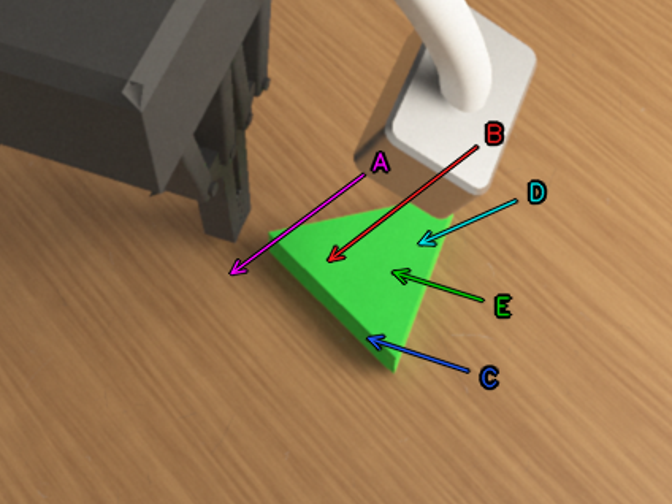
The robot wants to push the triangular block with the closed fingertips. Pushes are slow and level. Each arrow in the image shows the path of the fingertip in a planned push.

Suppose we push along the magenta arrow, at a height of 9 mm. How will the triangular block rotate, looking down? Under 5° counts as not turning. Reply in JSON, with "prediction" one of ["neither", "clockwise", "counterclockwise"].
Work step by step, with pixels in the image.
The push goes from (363, 174) to (231, 273).
In the image, it goes mostly left.
The center of mass is at (373, 268).
The push's line passes above the center of mass.
Pushing left, above the center of mass, turns it counterclockwise.
Answer: {"prediction": "counterclockwise"}
